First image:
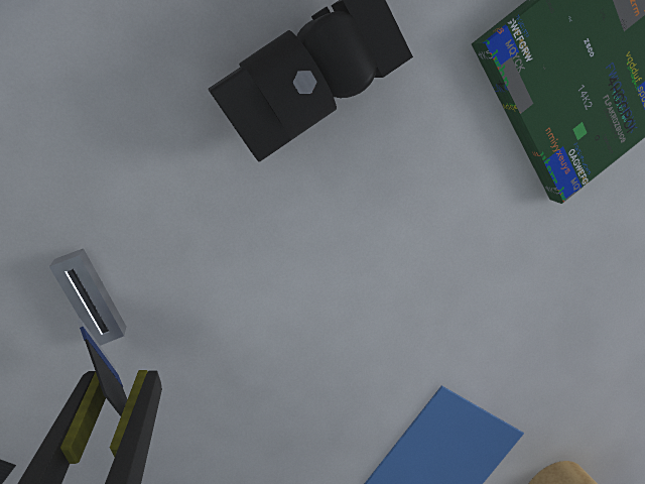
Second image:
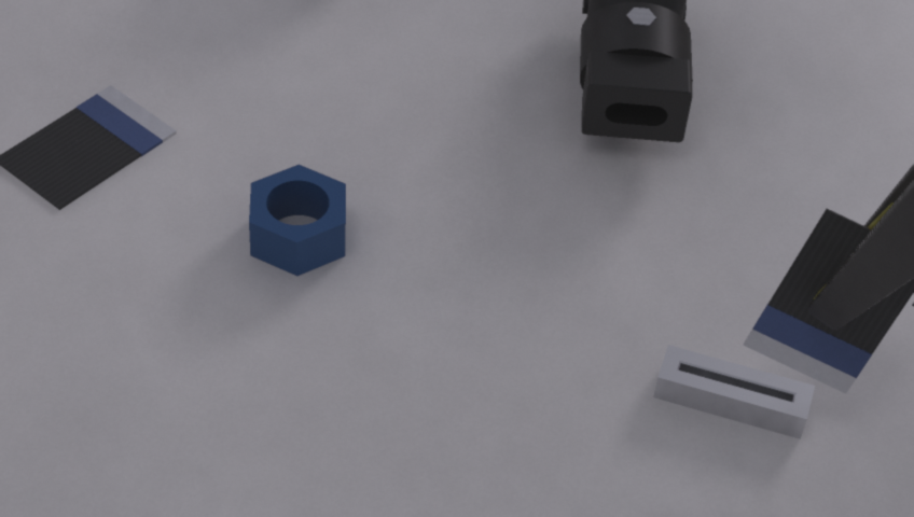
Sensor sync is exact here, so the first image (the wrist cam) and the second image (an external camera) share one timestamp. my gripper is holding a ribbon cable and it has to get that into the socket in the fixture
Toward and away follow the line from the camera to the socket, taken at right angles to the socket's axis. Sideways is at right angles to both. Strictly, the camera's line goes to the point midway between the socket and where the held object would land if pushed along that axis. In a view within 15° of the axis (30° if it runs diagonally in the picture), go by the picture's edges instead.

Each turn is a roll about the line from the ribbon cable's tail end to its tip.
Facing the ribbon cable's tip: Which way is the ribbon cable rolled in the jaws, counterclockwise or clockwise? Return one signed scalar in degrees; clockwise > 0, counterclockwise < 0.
+14
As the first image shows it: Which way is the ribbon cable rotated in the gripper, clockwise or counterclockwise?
Counterclockwise
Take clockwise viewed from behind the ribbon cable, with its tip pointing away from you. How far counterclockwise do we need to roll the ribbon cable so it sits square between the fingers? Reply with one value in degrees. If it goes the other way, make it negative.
-14
